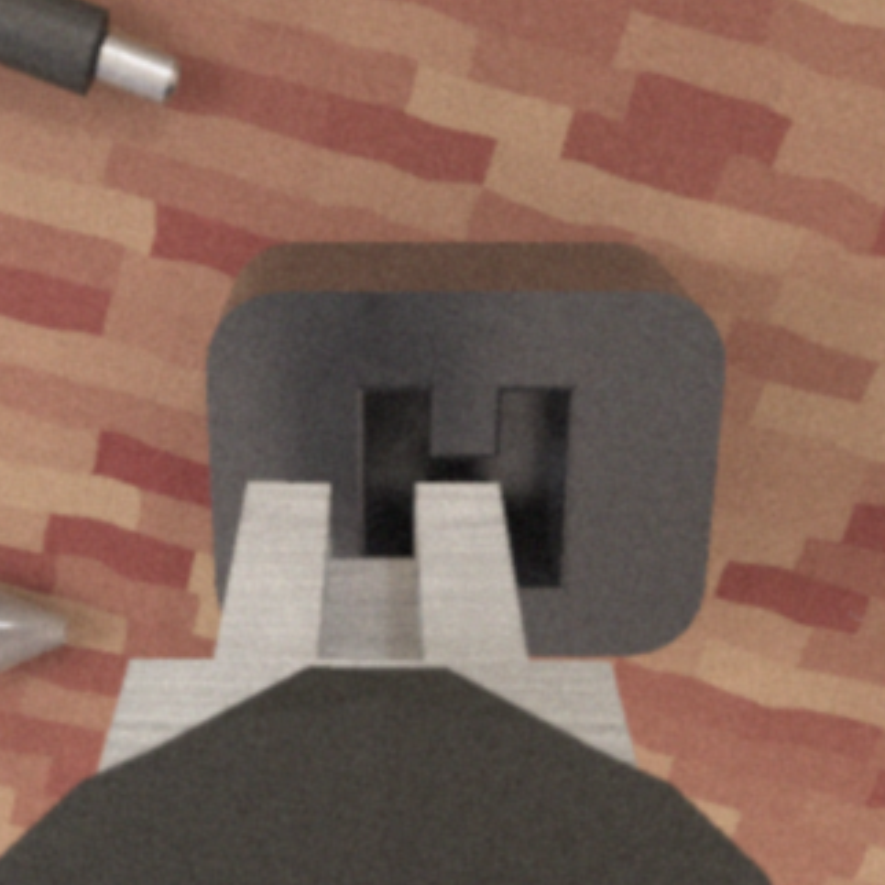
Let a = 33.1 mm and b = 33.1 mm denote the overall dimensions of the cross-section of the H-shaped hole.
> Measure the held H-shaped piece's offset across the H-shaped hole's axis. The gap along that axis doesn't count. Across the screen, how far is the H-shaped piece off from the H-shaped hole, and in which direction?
14.9 mm to the left

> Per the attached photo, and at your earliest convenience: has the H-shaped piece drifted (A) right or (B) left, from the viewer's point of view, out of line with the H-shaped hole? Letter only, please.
B

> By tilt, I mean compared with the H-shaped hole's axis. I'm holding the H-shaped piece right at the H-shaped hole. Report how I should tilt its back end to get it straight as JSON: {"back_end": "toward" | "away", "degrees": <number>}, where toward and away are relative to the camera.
{"back_end": "toward", "degrees": 4.1}

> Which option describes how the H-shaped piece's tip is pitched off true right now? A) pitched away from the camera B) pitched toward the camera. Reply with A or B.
B

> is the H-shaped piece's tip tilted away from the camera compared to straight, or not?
no

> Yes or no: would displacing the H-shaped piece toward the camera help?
No

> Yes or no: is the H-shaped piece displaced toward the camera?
Yes
